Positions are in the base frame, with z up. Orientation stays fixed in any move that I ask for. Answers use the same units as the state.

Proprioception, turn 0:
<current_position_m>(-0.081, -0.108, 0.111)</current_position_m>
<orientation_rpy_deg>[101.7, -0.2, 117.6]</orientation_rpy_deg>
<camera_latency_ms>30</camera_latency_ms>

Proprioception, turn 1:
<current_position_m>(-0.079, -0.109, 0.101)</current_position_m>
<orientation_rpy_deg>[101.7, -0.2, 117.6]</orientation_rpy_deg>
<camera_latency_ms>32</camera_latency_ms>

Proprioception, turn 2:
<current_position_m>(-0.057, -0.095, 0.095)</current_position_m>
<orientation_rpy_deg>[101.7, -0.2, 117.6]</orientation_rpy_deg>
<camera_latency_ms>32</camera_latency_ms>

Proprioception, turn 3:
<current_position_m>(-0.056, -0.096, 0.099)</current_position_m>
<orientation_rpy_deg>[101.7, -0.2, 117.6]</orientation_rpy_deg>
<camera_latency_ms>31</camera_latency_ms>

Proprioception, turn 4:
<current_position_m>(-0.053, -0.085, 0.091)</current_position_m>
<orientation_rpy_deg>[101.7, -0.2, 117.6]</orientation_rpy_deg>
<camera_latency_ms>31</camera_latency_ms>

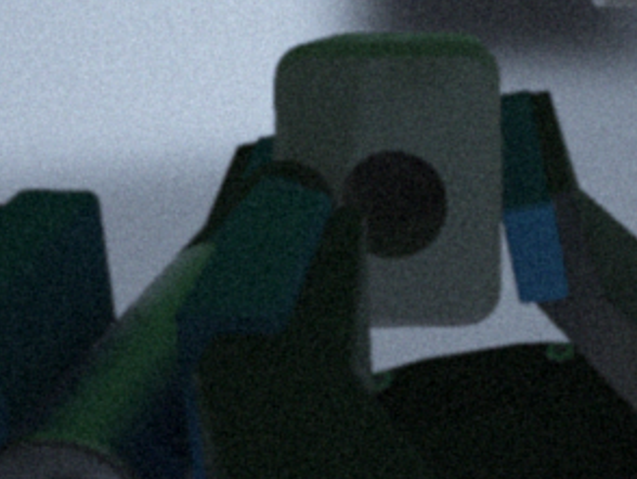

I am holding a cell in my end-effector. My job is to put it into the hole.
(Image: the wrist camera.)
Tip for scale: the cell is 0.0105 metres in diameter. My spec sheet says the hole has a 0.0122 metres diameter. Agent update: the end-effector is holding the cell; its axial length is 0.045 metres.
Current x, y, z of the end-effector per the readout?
(-0.053, -0.085, 0.091)

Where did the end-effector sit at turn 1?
(-0.079, -0.109, 0.101)
